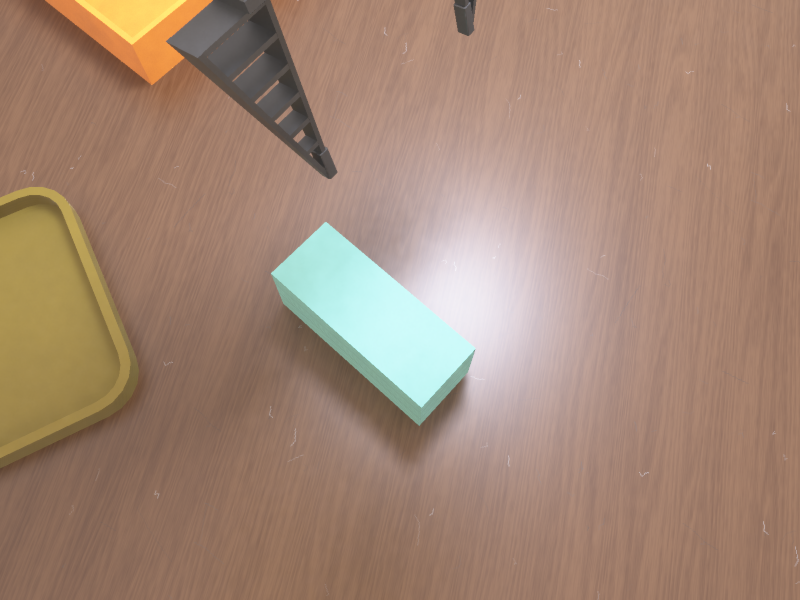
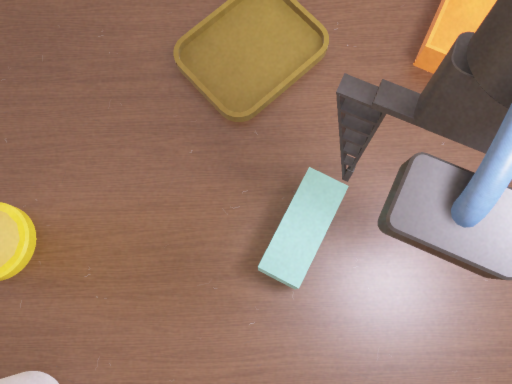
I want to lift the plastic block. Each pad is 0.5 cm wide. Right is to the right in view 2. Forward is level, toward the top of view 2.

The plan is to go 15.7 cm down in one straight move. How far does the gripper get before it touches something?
About 10.2 cm
